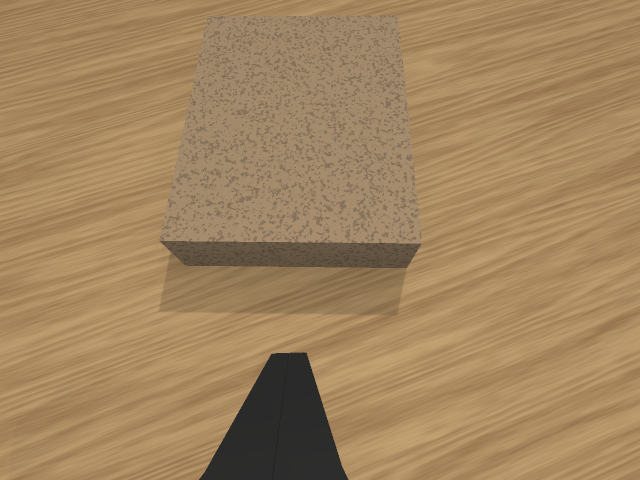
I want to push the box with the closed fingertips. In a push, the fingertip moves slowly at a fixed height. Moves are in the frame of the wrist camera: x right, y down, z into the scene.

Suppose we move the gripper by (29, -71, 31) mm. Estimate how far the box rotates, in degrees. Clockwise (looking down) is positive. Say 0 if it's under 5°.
-18

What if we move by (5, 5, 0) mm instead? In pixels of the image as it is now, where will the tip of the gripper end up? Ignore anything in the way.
(304, 372)

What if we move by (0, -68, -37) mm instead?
(278, 154)

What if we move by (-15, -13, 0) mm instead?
(250, 325)

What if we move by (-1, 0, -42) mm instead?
(272, 414)
